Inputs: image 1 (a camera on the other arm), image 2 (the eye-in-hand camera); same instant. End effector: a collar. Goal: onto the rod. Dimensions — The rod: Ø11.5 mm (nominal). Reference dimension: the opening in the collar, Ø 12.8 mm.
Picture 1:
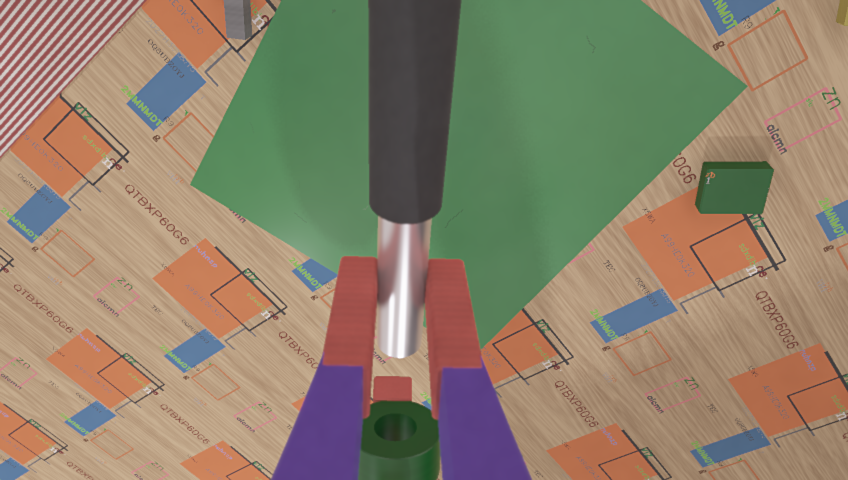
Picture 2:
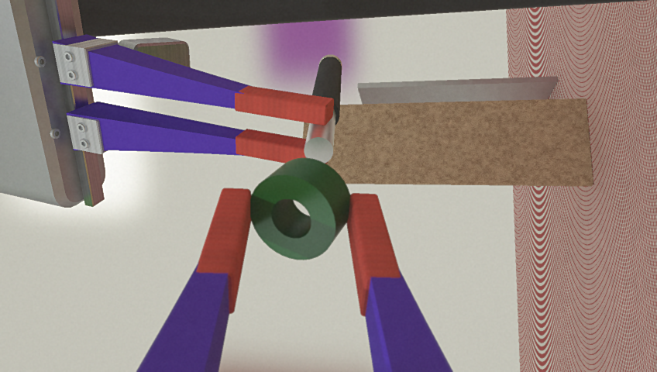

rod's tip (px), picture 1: x=399, y=339
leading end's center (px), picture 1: x=395, y=426
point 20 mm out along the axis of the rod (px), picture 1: x=397, y=387
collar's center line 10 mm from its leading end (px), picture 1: x=395, y=453
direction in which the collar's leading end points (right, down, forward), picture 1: [0.03, -0.93, -0.36]
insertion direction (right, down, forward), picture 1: [0.06, -0.76, -0.64]
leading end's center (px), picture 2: x=310, y=198
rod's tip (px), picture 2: x=318, y=150
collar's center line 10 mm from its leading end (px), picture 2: x=297, y=212
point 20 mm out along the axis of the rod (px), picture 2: x=315, y=172
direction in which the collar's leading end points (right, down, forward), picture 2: [0.36, -0.39, 0.85]
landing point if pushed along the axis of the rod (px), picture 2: x=317, y=150
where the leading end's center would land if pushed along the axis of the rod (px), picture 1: x=399, y=341
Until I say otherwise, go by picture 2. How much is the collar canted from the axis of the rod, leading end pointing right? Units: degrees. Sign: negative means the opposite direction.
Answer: 19
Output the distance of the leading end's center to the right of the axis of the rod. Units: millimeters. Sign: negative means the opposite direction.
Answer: -0.4
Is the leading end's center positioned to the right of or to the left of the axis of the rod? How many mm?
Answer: left, 0.4 mm
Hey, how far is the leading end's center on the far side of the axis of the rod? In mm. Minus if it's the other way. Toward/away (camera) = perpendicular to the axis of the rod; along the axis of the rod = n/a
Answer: 0.0
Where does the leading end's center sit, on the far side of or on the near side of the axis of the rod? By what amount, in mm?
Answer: 0.0 mm
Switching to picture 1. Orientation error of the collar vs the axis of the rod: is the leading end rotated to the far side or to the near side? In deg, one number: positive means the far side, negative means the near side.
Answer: 19
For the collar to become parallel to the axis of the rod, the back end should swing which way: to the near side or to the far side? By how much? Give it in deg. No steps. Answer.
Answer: far side, 19°
